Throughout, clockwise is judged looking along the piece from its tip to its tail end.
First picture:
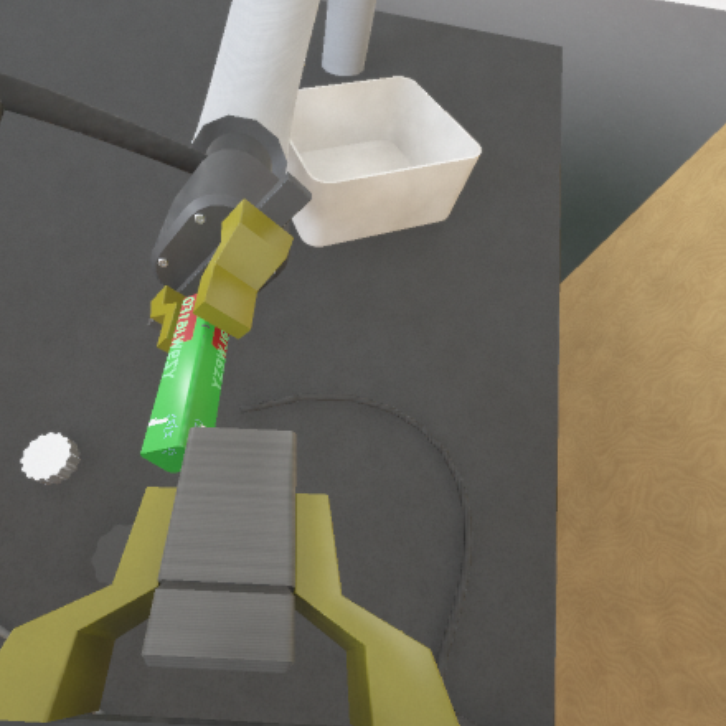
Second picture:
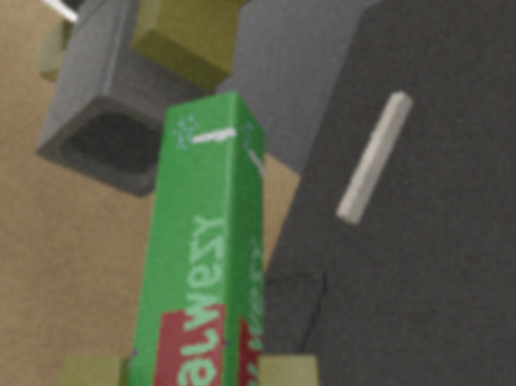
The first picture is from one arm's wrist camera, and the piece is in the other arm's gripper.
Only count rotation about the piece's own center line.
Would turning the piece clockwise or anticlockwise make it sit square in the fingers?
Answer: Anticlockwise
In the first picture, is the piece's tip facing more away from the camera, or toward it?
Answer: Toward
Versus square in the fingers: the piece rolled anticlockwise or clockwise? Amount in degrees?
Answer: 22° clockwise
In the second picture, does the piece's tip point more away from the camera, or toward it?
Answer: Away
